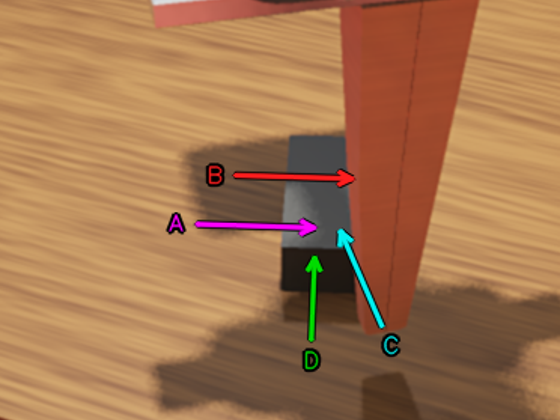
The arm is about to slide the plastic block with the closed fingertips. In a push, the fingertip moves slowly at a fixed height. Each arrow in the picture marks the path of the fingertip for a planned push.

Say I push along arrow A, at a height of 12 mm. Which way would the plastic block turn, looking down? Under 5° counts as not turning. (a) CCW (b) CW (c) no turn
a
